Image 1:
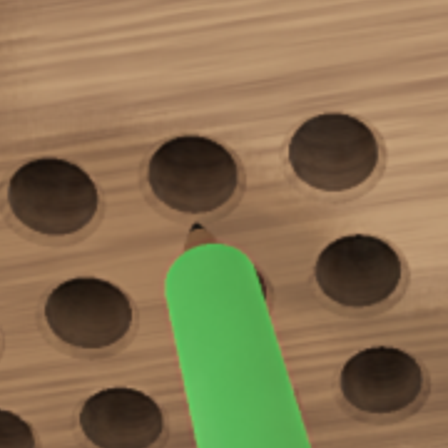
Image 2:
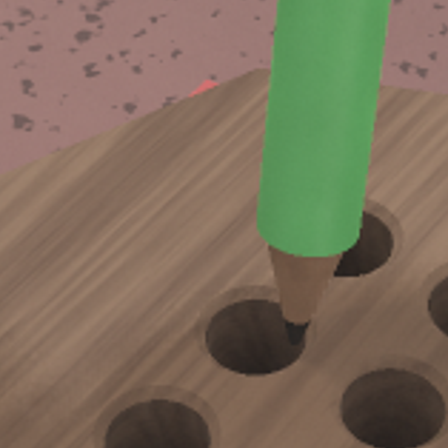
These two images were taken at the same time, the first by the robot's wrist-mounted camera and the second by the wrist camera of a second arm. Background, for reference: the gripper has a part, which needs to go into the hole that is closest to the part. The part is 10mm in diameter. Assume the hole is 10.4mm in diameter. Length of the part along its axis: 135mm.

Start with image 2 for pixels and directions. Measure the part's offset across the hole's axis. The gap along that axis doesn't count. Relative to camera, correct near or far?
Far
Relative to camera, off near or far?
Near
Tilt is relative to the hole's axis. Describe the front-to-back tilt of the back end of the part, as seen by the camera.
Leaning away from the camera
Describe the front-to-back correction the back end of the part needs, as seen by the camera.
Leaning toward the camera
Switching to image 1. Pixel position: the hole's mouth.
[192, 179]
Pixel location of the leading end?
[195, 226]
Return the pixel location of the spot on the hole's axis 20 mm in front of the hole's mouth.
[177, 274]
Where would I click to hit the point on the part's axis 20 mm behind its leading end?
[218, 311]
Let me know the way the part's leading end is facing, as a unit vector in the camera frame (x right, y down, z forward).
[-0.25, -0.42, 0.87]
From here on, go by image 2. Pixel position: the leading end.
[294, 342]
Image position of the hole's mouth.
[255, 329]
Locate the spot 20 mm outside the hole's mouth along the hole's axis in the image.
[254, 188]
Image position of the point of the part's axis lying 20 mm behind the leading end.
[313, 174]
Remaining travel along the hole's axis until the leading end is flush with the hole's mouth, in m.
0.0019 m
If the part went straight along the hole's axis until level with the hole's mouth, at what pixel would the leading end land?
[294, 355]
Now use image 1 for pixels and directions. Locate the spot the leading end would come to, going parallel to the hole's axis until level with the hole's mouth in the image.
[197, 217]
